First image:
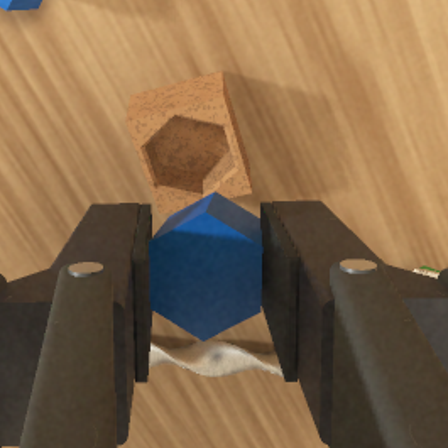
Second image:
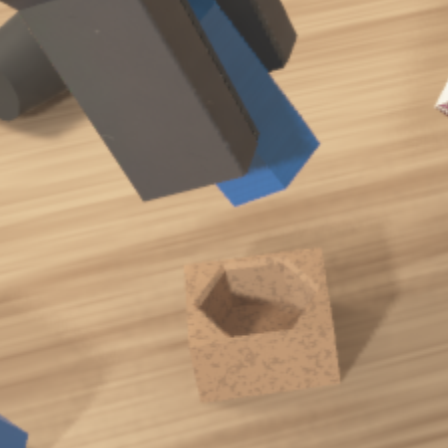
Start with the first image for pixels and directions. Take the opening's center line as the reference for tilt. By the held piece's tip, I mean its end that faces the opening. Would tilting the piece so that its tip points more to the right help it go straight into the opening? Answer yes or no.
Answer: no
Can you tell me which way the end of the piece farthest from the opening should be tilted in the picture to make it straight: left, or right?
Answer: Right
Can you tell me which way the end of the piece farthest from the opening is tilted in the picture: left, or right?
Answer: Left
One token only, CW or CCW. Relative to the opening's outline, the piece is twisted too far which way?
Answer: CW
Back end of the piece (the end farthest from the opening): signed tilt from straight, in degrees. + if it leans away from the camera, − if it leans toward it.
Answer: -26°
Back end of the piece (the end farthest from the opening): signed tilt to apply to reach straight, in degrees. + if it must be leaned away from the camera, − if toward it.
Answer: 26°
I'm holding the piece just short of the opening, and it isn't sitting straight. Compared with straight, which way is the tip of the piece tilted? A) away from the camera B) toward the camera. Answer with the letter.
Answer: A
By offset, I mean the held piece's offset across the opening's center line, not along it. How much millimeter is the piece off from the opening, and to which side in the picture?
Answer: 5.4 mm to the right
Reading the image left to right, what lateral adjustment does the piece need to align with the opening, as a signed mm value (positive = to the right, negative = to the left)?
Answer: -5.4 mm
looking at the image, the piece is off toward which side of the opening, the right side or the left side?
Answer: the right side
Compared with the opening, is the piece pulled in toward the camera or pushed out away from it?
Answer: Pushed out
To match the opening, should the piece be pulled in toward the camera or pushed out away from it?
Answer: Pulled in
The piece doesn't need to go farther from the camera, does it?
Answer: No, it doesn't.
